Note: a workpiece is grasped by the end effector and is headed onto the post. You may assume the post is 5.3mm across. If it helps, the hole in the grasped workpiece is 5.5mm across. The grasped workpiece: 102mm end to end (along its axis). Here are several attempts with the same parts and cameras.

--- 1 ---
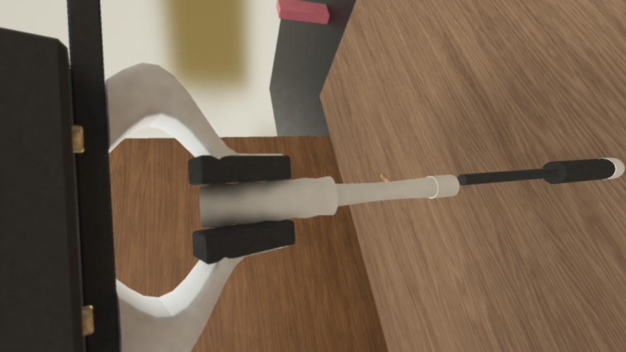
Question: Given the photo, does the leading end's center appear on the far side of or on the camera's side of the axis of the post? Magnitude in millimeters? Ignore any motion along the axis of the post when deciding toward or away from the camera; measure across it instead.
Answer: camera's side, 3 mm
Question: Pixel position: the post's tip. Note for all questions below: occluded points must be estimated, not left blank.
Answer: (461, 179)

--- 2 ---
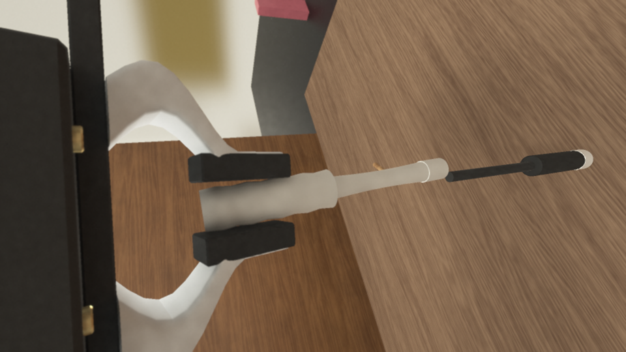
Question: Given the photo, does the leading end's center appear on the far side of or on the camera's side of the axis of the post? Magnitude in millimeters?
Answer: camera's side, 7 mm
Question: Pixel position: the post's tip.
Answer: (449, 176)

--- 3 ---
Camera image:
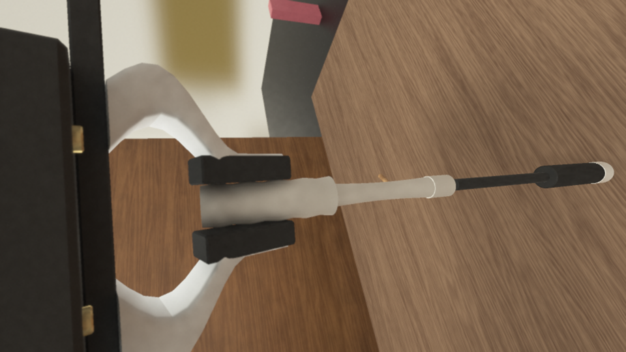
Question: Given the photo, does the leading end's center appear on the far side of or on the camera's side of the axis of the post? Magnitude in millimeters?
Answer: 0 mm
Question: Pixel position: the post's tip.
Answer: (454, 184)

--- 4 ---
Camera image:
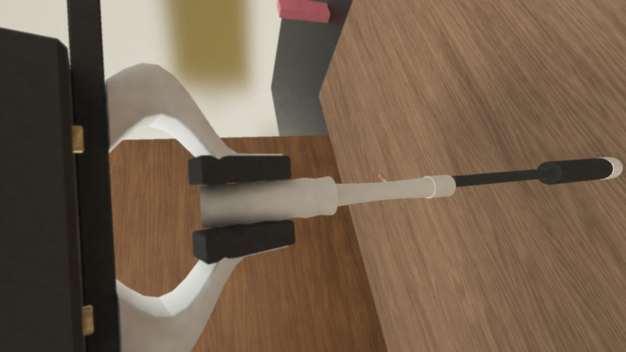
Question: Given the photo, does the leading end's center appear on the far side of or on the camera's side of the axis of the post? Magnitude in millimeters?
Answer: 0 mm
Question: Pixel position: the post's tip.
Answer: (452, 181)
